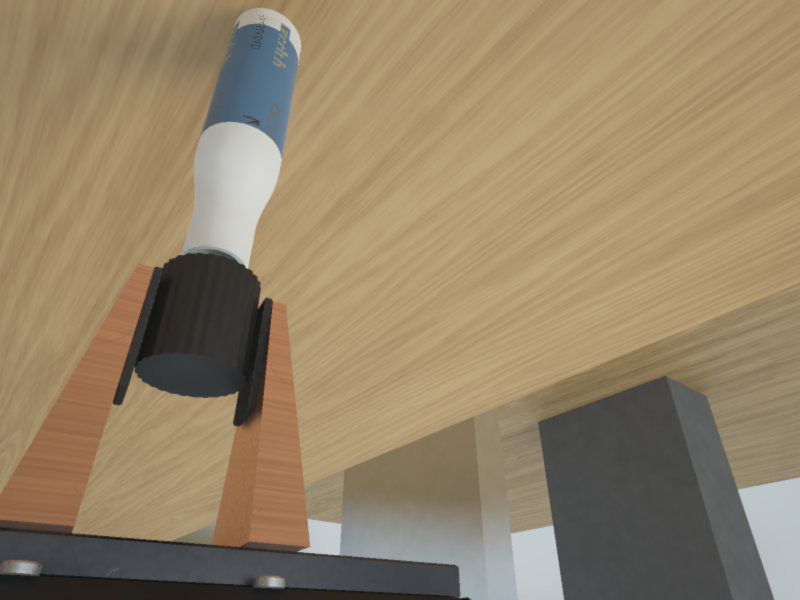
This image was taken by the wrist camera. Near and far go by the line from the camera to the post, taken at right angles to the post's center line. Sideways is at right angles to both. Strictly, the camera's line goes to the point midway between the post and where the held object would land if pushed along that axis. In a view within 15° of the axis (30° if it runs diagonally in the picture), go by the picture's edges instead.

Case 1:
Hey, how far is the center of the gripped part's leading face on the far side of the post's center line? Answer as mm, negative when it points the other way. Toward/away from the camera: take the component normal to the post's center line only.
-4
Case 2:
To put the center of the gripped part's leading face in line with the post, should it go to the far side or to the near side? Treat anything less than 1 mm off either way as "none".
far side
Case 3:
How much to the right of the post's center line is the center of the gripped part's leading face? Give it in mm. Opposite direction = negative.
0
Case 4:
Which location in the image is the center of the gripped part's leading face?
(212, 282)
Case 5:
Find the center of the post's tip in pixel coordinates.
(214, 265)
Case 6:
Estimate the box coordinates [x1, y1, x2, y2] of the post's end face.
[180, 245, 247, 283]
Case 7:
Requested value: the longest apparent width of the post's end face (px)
68 px
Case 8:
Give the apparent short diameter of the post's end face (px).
36 px
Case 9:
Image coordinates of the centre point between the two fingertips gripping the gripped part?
(210, 294)
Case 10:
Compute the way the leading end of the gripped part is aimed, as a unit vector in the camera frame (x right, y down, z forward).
[-0.02, -0.84, 0.54]
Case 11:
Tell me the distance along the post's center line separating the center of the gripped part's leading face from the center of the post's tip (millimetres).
7 mm
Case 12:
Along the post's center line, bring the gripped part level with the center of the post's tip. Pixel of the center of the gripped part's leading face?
(218, 255)
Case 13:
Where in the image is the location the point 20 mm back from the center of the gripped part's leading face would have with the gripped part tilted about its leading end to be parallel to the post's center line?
(193, 363)
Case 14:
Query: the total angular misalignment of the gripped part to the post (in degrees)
1°
